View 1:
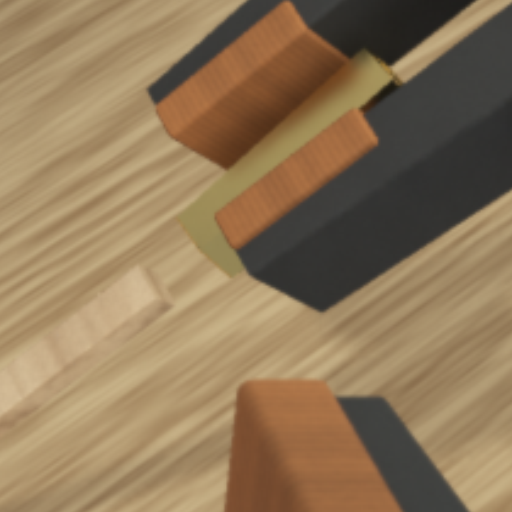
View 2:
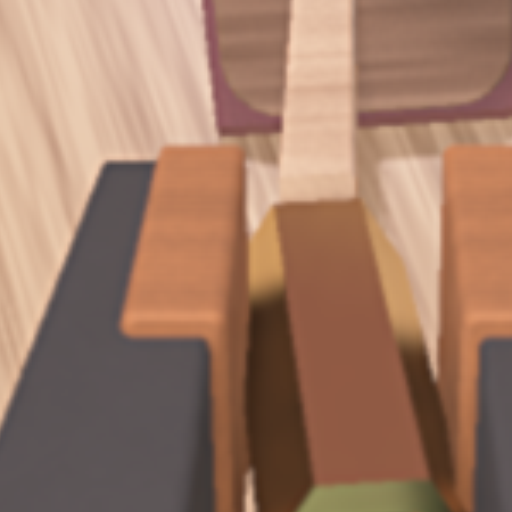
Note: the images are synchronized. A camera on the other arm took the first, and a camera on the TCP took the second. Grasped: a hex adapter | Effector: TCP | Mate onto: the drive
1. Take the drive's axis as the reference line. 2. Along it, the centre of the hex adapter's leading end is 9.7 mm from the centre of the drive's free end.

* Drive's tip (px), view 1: (156, 285)
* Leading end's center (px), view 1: (207, 246)
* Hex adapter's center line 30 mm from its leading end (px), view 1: (367, 104)
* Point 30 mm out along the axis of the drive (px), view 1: (320, 161)
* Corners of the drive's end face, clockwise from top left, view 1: (136, 264), (158, 272), (176, 306), (155, 298)
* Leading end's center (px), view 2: (317, 264)
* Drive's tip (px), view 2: (318, 207)
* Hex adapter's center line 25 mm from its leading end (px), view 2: (353, 458)
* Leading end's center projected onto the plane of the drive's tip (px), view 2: (318, 207)
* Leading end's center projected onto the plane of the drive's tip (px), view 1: (156, 285)
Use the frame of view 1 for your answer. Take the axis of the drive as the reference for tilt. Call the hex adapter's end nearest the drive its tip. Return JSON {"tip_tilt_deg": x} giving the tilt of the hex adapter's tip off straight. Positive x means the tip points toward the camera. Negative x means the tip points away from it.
{"tip_tilt_deg": 5}
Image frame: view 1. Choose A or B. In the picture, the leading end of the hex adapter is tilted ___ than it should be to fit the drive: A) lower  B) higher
A
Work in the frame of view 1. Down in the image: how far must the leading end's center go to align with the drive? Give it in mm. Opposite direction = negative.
0
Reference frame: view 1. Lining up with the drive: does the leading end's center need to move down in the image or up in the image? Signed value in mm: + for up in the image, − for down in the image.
0
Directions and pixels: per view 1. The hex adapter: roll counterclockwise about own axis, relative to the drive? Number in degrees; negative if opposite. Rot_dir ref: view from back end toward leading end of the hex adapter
-4
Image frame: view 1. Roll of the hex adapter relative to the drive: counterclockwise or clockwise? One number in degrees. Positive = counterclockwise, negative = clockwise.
-4
